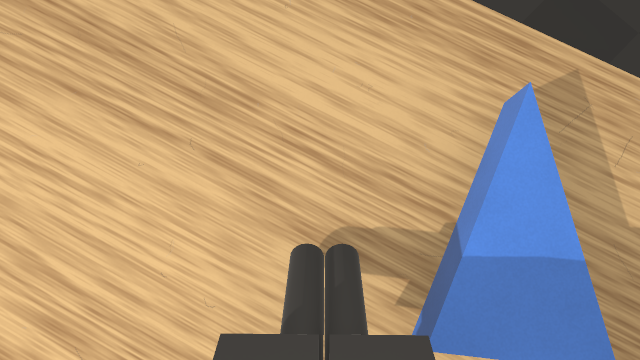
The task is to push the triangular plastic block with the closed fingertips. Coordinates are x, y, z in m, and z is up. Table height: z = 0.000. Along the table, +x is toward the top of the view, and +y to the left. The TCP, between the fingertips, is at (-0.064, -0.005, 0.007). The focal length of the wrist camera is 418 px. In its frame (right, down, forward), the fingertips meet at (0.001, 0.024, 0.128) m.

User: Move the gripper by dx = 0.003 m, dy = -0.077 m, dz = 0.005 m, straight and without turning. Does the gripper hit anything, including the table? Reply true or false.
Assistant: true

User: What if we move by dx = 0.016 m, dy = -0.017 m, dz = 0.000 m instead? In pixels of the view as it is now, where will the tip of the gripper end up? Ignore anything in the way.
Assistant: (379, 204)
